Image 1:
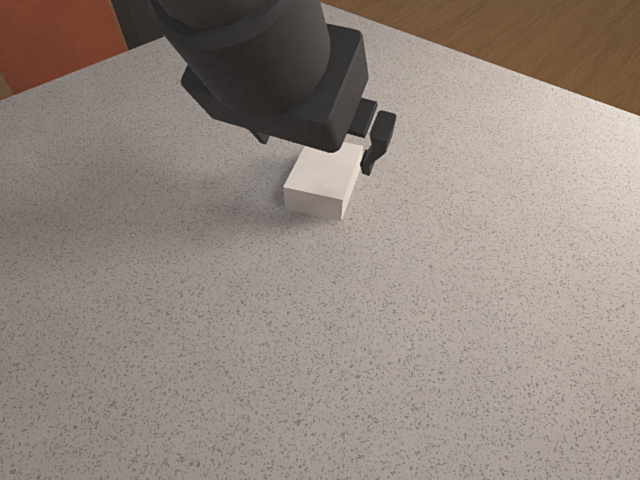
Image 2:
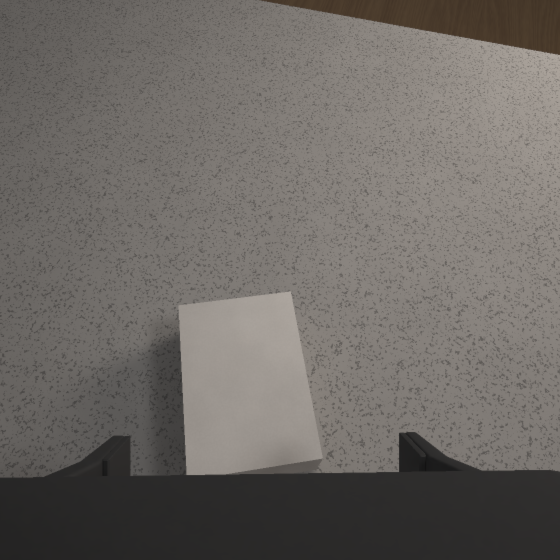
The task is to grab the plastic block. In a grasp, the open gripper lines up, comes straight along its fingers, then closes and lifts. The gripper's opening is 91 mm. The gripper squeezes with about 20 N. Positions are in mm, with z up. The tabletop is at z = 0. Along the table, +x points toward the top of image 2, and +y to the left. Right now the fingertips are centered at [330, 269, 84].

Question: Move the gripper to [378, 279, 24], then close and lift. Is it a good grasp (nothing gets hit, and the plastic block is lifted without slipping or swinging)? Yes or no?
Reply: Yes
